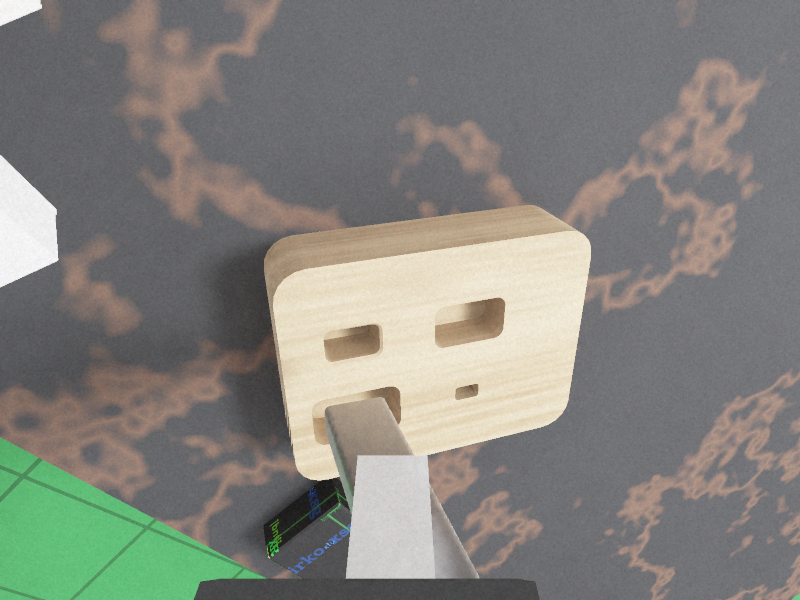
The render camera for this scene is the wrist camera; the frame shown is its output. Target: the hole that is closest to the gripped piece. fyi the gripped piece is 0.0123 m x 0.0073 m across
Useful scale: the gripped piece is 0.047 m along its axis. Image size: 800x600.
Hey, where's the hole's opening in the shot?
(353, 344)
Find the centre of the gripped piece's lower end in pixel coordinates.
(356, 417)
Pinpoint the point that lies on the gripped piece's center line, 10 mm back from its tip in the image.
(367, 445)
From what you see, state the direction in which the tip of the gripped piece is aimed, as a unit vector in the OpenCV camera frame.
[-0.29, -0.33, 0.90]
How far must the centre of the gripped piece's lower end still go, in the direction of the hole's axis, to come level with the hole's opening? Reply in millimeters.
25 mm
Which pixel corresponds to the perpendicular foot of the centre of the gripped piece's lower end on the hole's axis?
(381, 408)
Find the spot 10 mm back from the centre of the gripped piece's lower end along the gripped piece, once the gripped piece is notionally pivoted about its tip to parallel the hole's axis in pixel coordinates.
(368, 451)
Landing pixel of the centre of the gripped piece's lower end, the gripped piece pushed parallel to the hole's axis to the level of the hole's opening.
(331, 351)
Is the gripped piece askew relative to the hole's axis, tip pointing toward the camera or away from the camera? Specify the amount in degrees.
away, 7°
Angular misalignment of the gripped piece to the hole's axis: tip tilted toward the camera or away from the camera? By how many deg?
away, 7°
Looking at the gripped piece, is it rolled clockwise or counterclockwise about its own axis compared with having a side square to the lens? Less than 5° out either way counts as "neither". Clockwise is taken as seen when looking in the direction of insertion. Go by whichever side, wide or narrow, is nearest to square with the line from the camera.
clockwise
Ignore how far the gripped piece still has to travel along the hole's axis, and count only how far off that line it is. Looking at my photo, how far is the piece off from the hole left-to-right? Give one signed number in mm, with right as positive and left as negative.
-5 mm
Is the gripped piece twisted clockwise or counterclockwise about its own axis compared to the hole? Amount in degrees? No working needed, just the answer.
clockwise, 2°
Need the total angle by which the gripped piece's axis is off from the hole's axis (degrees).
7°
